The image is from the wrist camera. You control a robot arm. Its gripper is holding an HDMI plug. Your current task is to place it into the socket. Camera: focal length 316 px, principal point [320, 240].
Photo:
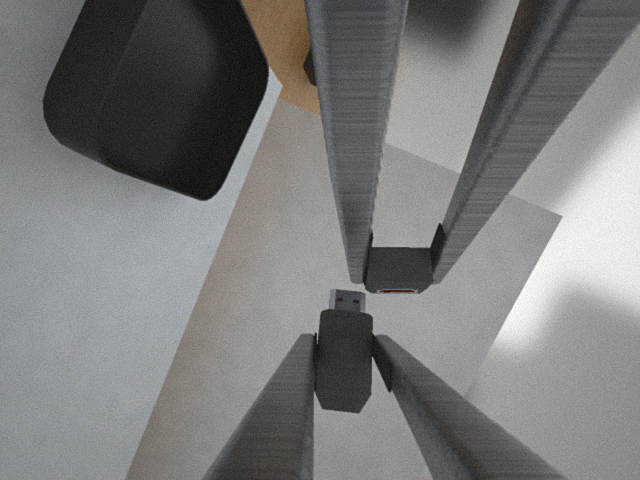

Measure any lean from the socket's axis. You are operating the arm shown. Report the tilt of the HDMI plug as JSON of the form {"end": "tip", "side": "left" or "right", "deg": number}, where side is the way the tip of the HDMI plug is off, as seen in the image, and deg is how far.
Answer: {"end": "tip", "side": "right", "deg": 3}

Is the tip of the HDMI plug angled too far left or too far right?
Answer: Too far right

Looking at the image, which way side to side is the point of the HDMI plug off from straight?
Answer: Right

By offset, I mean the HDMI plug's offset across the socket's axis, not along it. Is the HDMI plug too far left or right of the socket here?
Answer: left

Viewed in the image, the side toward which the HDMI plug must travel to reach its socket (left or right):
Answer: Right

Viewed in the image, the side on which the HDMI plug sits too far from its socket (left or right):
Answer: Left

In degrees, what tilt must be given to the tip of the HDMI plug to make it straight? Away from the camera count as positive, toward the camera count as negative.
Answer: -9°

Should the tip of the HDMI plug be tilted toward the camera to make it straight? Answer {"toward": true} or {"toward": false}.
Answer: {"toward": true}

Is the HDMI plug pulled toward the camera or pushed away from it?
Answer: pulled

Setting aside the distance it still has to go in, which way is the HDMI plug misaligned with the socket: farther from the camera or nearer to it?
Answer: Nearer

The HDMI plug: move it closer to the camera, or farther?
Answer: Farther
